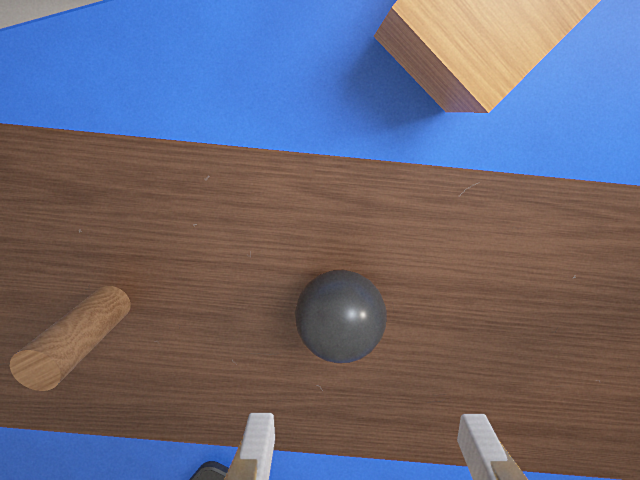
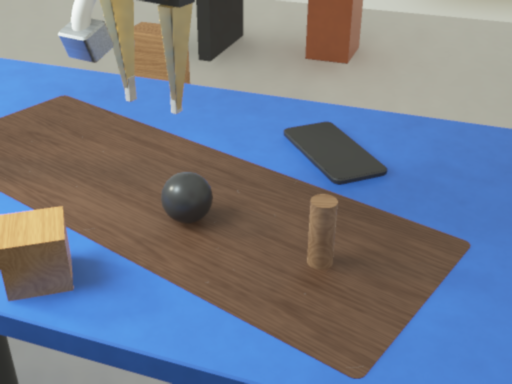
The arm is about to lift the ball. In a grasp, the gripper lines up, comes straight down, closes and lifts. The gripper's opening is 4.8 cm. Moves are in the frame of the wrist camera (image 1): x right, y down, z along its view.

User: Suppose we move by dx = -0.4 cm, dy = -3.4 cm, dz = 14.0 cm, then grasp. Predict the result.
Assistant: It slips out as the fingers close.
